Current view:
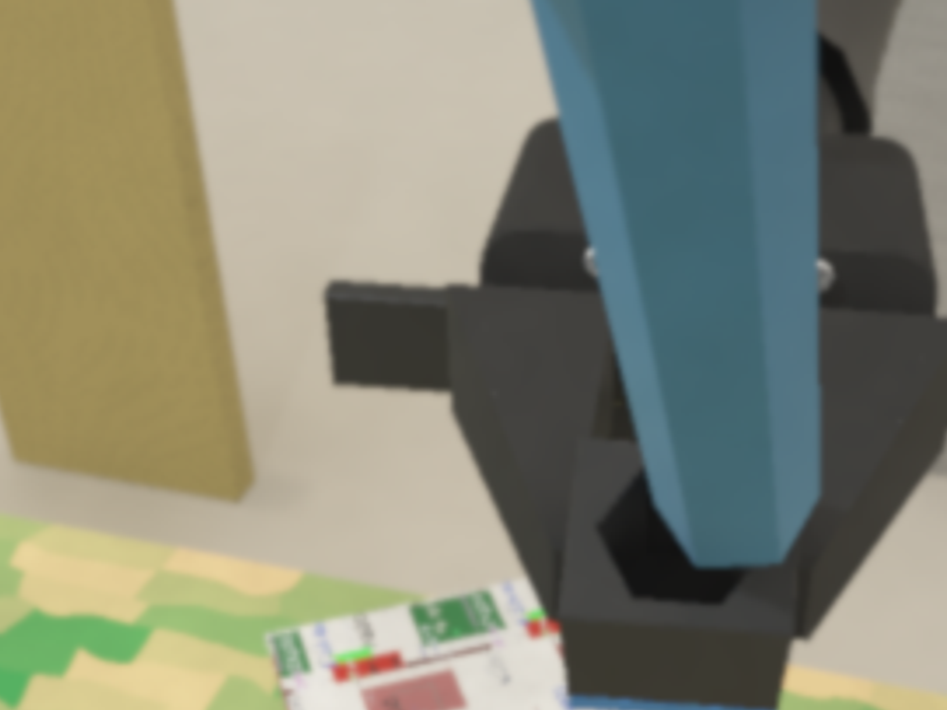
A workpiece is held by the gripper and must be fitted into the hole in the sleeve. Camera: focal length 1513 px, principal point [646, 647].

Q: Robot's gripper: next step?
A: Swing the workpiece's tail end 6 degrees right and 5 degrees away from the camera, pivoting on its tip. Twist it 5 degrees clockwise, as seen from its tail end. Shift the workpiece 6.2 mm left and 3.4 mm toward the camera. Then push it straight in.
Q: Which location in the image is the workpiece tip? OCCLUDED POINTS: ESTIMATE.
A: [737, 501]
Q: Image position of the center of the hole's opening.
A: [683, 533]
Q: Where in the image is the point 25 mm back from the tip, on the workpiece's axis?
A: [724, 401]
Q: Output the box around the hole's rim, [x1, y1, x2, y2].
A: [600, 465, 765, 603]
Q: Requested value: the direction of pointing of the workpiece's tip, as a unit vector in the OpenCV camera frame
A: [0.11, 0.33, 0.94]
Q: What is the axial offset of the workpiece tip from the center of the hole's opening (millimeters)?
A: 2.8
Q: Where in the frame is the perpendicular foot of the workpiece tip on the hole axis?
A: [683, 522]
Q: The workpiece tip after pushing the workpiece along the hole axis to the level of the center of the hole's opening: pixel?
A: [735, 512]
